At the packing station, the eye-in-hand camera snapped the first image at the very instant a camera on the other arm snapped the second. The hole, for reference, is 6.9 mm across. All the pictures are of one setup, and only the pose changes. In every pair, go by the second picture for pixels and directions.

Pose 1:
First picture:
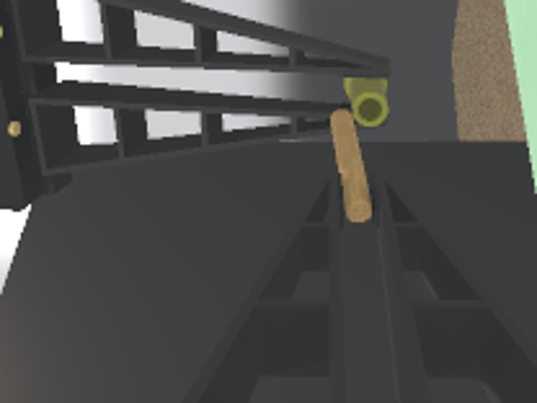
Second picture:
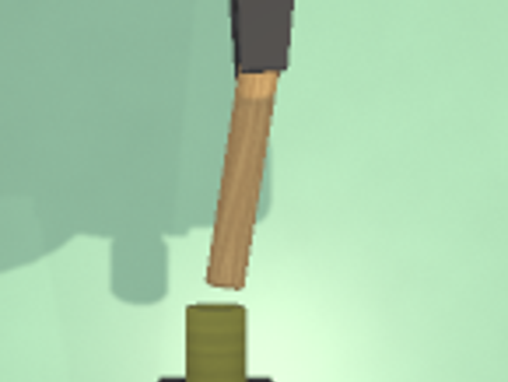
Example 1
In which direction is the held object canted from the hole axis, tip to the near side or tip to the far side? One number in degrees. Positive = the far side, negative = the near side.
-5.1

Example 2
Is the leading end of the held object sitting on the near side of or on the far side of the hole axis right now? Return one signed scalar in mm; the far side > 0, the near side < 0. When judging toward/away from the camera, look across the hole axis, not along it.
-8.5

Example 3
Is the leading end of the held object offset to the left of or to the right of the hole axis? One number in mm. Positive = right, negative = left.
1.4

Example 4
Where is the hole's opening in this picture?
[215, 306]

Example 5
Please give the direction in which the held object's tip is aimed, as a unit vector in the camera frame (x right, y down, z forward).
[-0.15, 0.98, 0.11]

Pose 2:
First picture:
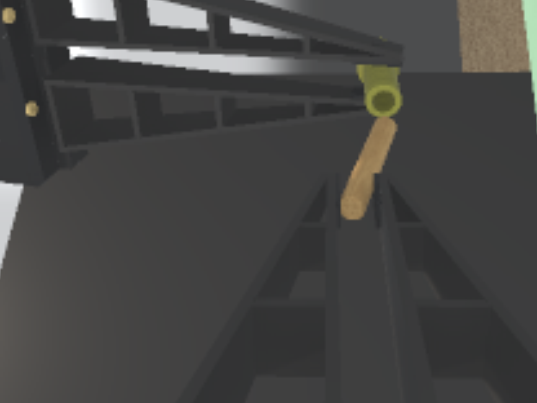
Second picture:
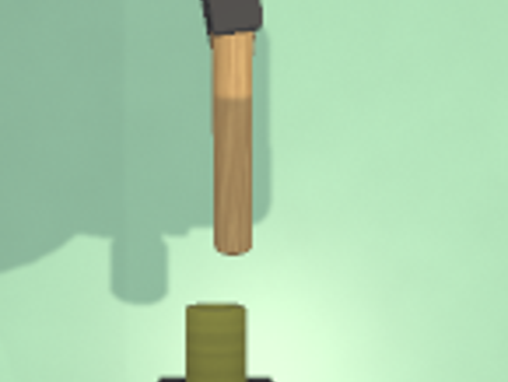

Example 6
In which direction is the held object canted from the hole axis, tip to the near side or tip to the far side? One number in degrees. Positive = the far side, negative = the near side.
14.3

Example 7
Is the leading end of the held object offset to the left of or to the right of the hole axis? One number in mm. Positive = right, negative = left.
3.0

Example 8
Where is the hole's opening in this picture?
[215, 306]

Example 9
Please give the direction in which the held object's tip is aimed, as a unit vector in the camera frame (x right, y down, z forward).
[0.04, 0.90, 0.42]

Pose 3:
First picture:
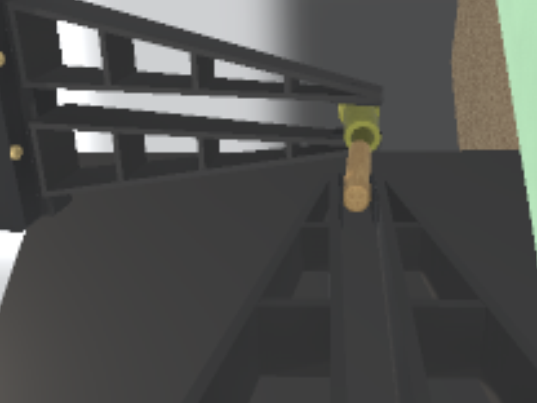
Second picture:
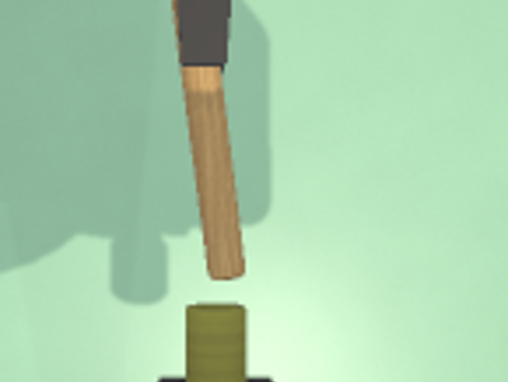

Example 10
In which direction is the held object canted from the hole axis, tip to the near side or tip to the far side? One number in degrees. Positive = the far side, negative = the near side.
3.9

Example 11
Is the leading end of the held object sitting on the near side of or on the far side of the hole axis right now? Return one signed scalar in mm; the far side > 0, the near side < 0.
-0.9

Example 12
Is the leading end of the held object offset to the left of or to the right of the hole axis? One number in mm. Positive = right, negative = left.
2.0

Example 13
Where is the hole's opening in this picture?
[215, 306]

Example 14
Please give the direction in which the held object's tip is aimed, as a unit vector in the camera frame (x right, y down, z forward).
[0.14, 0.96, 0.25]

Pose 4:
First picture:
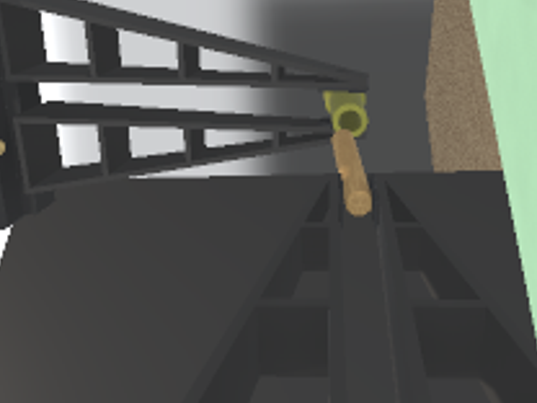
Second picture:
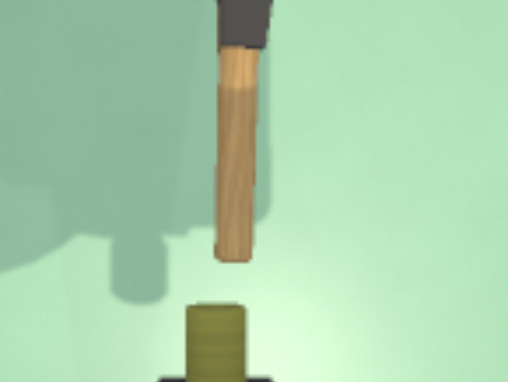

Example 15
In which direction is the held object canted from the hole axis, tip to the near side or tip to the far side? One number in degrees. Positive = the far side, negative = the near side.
-1.8

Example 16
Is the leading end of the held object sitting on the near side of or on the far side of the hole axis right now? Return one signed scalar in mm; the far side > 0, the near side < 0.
-2.5

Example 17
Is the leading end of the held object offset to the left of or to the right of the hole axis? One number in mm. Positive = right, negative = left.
3.0

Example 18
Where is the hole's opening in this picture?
[215, 306]

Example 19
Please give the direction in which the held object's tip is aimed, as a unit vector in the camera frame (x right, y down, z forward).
[-0.01, 0.99, 0.16]
